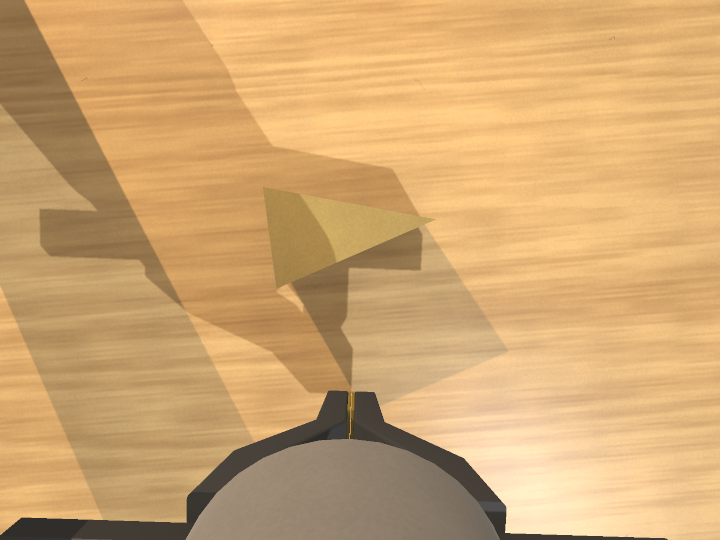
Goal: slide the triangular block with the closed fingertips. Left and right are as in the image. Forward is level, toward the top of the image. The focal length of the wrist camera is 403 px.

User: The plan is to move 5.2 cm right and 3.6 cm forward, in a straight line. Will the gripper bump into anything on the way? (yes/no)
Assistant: no
